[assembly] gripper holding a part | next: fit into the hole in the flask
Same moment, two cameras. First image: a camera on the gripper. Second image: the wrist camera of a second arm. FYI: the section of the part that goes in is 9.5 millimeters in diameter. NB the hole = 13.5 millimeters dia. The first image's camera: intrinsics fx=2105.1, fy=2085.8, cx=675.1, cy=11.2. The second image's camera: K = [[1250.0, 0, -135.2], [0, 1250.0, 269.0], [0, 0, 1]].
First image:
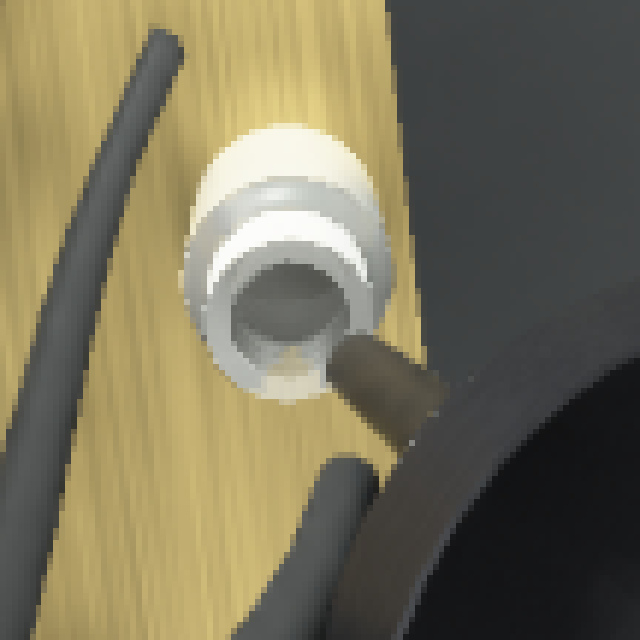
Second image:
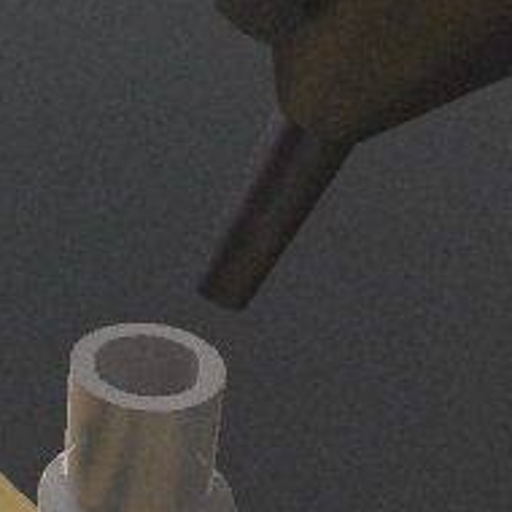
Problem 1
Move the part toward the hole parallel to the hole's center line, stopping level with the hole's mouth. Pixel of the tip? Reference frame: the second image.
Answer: (209, 361)
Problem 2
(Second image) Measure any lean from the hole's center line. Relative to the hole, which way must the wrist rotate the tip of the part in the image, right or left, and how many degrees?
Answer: Right, 22 degrees
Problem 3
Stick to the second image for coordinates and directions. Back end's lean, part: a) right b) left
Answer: a
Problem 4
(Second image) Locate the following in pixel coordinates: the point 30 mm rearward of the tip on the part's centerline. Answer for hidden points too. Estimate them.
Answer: (348, 71)
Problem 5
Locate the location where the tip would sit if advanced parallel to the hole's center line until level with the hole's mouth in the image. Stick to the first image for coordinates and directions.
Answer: (354, 342)
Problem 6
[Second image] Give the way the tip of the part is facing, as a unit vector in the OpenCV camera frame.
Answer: [-0.36, 0.82, 0.44]
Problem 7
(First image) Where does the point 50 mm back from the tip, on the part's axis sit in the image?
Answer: (587, 555)
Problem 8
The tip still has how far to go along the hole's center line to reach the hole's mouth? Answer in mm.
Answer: 10.0 mm
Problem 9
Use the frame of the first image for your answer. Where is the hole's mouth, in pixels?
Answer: (290, 320)
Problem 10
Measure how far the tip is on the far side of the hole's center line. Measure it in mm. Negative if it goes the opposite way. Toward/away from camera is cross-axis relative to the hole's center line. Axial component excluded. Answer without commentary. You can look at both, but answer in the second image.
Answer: 2.3
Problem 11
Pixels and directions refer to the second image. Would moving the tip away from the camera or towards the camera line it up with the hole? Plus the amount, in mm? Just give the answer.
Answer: Towards, 2.3 mm
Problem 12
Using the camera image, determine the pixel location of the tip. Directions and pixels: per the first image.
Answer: (357, 365)
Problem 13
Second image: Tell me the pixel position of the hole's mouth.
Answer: (147, 364)
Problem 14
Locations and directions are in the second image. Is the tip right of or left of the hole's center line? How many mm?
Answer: Right, 7.4 mm
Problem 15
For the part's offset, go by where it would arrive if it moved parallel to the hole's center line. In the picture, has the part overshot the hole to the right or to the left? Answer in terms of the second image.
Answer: It has overshot to the right.
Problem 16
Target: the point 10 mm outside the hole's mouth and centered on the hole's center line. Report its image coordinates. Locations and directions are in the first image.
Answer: (290, 342)
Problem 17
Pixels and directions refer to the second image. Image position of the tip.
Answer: (217, 293)
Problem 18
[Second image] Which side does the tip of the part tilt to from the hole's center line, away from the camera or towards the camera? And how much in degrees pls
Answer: Towards, 9°
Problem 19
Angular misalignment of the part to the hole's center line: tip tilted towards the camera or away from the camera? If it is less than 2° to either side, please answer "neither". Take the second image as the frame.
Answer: Towards
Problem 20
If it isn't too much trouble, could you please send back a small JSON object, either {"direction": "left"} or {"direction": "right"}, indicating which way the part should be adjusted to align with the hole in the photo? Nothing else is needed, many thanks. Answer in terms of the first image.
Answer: {"direction": "left"}
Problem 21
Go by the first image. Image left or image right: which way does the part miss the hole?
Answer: Image right
